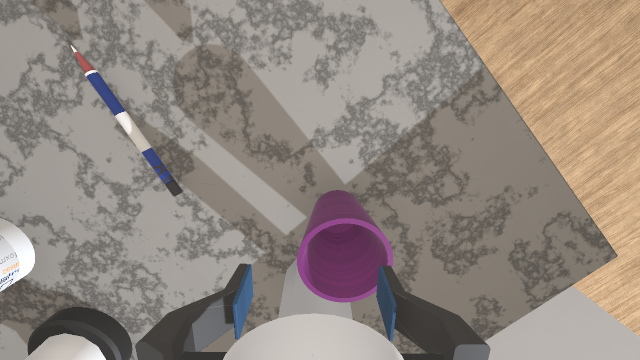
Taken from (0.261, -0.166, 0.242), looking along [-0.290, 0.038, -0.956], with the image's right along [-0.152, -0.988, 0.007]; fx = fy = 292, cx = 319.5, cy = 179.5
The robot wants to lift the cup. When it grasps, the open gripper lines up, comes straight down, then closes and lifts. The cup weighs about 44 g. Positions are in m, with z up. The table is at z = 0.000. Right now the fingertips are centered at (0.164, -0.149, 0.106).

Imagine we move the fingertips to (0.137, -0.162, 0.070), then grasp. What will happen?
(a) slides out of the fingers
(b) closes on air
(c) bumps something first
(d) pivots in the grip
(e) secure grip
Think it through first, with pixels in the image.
Open fingertips: (290, 277) and (389, 278)
Their height above the table: 0.070 m
Way in: clear.
The fingers overlap it by 0.010 m from their tips.
Width at the pads: 0.057 m
Once gripped, the pads press on it about 5° from head-on.
Weight: about 44 g
Center of mass: (340, 232), 0.020 m horizontally from the middle of where it's gripped
The pads can hold that.
Answer: e

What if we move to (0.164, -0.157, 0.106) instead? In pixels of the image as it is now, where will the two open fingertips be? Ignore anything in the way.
(266, 277) and (391, 279)

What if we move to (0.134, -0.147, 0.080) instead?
(268, 292) and (370, 293)
